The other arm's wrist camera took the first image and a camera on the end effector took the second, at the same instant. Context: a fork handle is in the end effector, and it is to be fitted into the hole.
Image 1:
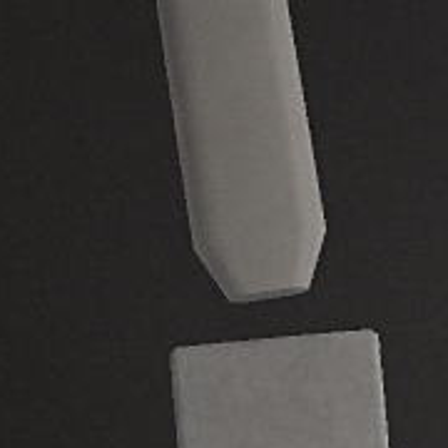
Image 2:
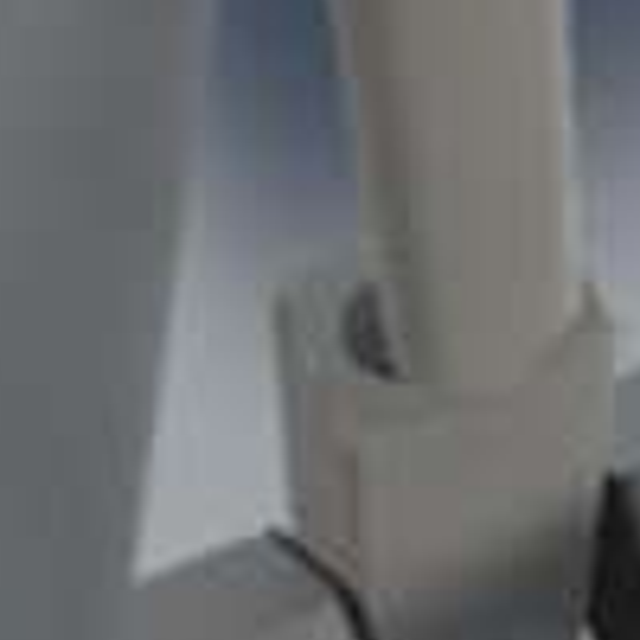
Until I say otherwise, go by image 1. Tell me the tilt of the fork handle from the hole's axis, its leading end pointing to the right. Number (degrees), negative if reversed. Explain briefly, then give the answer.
Leading end at [268, 294]
10 mm back along its center line: [246, 157]
If it were straight, that would be at [256, 156]
The difference has a component of 9.6 px to the left
At about 14.67 px/mm, that's 9.6 / 14.67 = 0.7 mm
Its tail end leans asin(0.7 / 10) = 4° that way, so its leading end points to the right
So: 4

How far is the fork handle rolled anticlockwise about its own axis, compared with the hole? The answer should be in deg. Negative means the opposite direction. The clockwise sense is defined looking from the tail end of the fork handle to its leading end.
3

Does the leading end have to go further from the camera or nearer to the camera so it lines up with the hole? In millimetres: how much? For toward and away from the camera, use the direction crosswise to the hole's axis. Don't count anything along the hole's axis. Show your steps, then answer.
Image 1: leading end at [268, 294], hole at [274, 347]
Image 2: leading end at [487, 356], hole at [444, 308]
Let g be the gap along the axis, d the offset away from image 1's camera, and s the offset to the right in image 1
s ≈ 0.0 mm
In image 1 it looks 3.6 mm out along the axis: 0.99 g - 0.16 d = 3.6
In image 2 it looks -2.2 mm out along the axis: 0.45 g + 0.8 d + 0.4 s = -2.2
Solving: g = 2.9 mm, d = -4.4 mm
So: 4.4 mm further
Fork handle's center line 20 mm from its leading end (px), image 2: [466, 155]
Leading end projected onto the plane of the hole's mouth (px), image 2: [486, 383]
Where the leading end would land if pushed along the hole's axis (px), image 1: [272, 337]

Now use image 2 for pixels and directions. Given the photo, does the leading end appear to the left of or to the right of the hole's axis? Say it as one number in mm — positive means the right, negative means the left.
2.0

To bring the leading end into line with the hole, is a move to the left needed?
Yes
